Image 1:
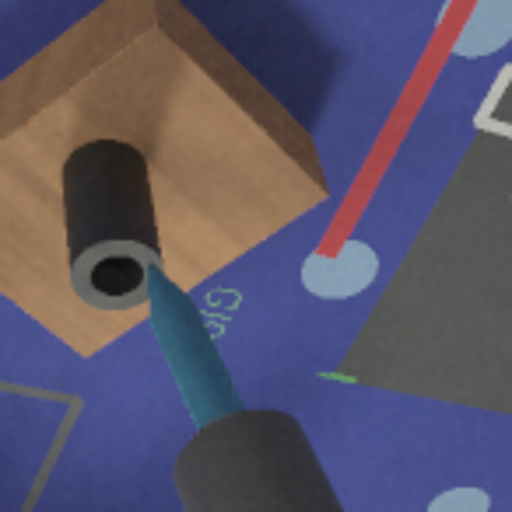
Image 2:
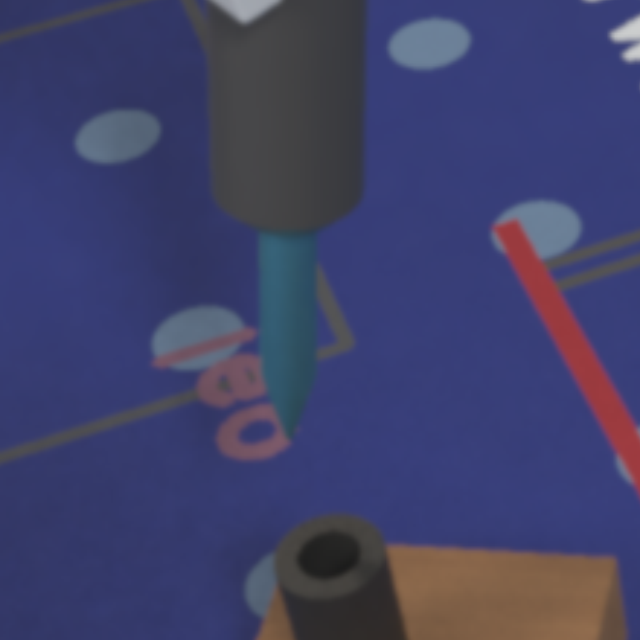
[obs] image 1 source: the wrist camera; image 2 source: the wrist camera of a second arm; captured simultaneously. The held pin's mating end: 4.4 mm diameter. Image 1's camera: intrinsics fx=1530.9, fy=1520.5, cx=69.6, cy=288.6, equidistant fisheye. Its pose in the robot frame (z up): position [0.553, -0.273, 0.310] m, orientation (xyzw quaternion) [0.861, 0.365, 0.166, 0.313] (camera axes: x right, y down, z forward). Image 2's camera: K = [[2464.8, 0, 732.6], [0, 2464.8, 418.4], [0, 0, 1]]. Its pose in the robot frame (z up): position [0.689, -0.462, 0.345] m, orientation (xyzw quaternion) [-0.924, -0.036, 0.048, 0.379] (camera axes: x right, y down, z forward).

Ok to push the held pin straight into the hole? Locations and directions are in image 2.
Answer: No. Swing the held pin's rear end 11° left and 4° towards the camera, pivoting on its tip. Shift the held pin 0.7 mm right and 7.5 mm towards the camera. Then push it straight in.
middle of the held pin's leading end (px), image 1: (150, 265)
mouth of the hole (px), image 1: (117, 275)
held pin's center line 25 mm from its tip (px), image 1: (241, 461)
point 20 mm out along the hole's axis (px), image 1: (135, 421)
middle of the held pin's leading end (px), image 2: (289, 437)
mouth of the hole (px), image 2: (329, 555)
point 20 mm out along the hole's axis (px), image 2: (282, 381)
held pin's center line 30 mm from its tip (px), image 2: (287, 127)
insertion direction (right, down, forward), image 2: [0.06, 0.70, 0.71]
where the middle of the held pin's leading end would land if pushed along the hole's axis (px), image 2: (304, 495)
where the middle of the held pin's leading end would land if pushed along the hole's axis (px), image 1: (143, 219)
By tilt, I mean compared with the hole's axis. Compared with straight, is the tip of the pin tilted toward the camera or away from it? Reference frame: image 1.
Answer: The tip is tilted 3° toward the camera.
